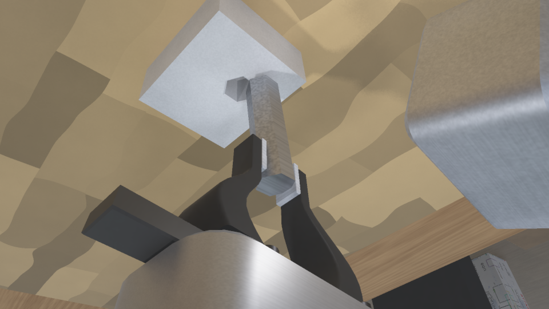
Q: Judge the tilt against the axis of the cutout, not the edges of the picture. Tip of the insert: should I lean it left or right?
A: Right.

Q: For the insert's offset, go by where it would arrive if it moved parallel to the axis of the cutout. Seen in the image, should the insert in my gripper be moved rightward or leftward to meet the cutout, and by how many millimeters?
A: Leftward, 9.2 mm

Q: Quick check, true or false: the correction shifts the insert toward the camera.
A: False

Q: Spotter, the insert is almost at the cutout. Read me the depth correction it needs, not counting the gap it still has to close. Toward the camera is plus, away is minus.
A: -4.0 mm

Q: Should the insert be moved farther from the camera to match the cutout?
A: Yes

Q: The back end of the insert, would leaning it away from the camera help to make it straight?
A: No
